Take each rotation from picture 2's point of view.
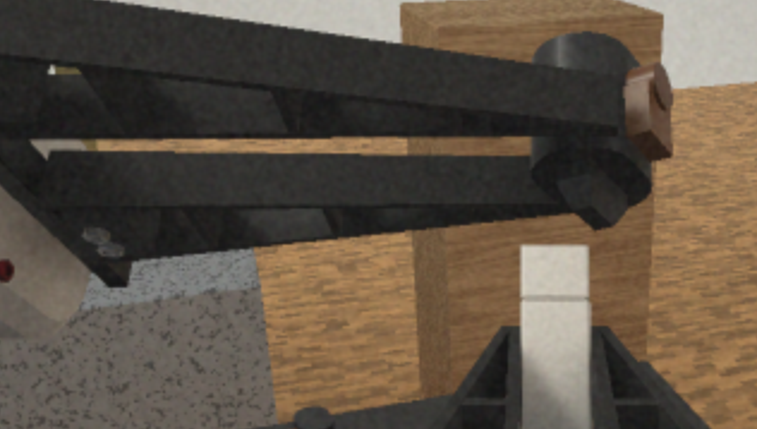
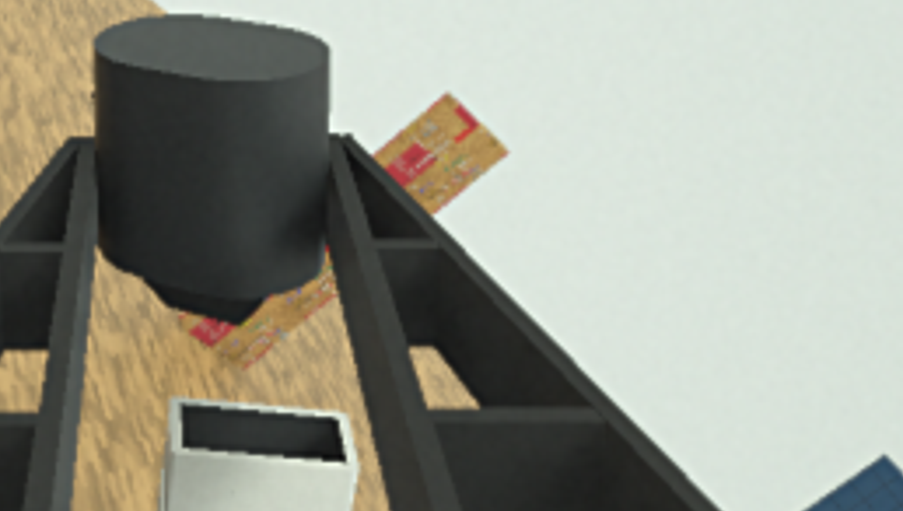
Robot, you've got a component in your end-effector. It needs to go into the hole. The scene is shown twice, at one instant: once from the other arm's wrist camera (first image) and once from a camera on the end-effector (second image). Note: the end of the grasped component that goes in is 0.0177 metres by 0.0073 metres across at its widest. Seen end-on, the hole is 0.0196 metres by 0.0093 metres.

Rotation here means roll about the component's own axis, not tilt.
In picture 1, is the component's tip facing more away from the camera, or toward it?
Toward
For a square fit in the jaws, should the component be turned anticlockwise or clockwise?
Anticlockwise
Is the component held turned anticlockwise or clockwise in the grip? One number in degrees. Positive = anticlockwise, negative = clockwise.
-29
